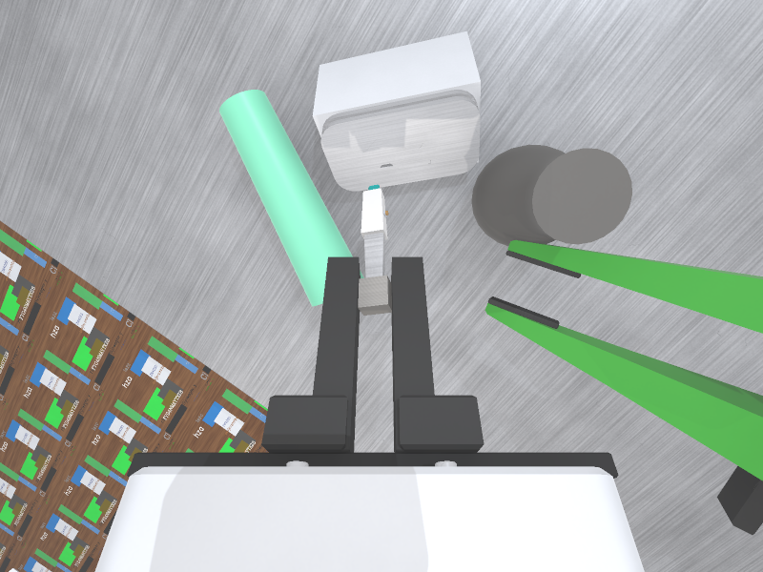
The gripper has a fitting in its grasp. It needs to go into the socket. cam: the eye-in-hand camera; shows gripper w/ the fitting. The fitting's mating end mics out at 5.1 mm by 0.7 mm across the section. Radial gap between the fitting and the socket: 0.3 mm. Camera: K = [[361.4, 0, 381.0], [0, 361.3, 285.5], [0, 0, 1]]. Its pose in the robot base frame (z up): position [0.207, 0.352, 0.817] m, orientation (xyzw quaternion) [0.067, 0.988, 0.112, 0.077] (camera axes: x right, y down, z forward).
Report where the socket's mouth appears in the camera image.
(386, 165)

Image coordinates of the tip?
(373, 185)

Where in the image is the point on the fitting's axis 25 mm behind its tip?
(374, 233)

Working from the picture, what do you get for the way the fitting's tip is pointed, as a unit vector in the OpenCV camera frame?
[-0.02, -0.89, 0.45]

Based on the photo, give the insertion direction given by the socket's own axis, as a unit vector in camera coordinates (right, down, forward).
[-0.01, -0.84, 0.54]

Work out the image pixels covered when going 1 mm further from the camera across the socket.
1.7

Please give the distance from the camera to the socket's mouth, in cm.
17.9 cm

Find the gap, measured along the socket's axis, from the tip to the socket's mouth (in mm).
18.2

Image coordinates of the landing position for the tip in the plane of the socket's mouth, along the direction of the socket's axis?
(374, 158)

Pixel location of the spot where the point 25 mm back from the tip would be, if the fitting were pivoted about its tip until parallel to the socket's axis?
(373, 229)

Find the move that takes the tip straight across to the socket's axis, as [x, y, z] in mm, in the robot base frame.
[-4.8, 3.8, -3.8]

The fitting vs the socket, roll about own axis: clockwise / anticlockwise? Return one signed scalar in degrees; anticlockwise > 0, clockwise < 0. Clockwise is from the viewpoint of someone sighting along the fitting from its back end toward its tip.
2

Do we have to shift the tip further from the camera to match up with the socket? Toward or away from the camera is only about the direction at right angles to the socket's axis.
Yes

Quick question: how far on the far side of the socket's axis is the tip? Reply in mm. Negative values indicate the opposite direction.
-4.3

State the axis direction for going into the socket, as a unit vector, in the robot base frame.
[0.00, -0.70, -0.71]

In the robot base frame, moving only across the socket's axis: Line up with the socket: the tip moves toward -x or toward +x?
-x

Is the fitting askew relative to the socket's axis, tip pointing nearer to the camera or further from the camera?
Nearer

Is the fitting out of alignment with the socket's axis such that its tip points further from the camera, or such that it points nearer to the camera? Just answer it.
Nearer

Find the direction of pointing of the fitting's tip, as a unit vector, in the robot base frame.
[-0.01, -0.77, -0.64]
